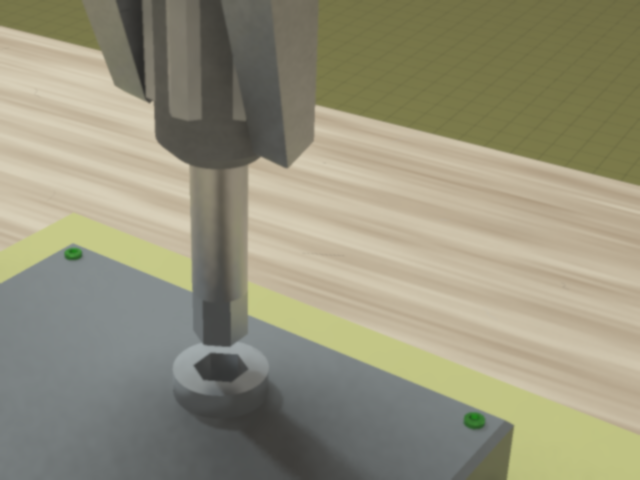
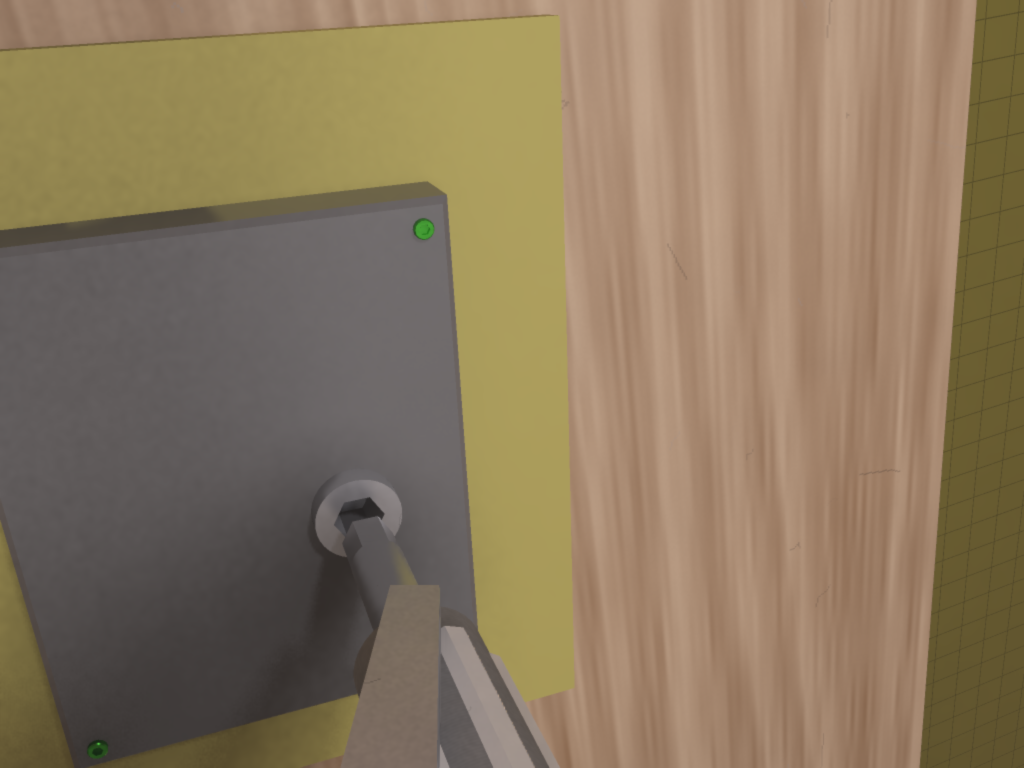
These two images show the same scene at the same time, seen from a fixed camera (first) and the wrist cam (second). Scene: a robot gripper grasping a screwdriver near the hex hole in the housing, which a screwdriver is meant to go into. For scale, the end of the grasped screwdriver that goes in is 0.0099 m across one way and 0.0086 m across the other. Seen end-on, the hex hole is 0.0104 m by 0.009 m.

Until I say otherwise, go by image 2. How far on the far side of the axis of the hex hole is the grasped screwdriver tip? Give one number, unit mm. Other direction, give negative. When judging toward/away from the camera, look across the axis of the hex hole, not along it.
0
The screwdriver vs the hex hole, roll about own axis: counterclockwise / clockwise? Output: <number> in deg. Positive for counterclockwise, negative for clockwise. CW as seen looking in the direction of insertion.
0
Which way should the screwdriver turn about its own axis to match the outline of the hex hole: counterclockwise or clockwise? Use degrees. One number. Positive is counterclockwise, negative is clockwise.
0
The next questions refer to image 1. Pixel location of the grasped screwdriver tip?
(220, 335)
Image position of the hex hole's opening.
(220, 367)
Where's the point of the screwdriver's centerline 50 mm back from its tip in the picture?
(217, 76)
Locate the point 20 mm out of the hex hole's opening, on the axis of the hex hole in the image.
(220, 273)
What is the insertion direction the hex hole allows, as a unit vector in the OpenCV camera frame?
[-0.03, 0.87, 0.49]
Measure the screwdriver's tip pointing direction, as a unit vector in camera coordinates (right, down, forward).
[-0.03, 0.87, 0.49]
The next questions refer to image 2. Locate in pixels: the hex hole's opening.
(359, 519)
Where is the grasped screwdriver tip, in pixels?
(366, 536)
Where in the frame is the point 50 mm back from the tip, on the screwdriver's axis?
(436, 704)
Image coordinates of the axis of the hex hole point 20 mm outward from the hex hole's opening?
(381, 572)
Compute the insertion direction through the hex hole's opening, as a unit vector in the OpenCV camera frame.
[-0.34, -0.36, 0.87]
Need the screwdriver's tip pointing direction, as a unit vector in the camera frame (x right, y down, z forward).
[-0.34, -0.36, 0.87]
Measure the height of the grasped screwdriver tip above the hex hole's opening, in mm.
7 mm
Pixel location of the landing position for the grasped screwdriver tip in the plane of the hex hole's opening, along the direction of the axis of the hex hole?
(359, 518)
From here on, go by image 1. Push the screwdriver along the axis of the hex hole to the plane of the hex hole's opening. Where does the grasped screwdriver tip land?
(220, 366)
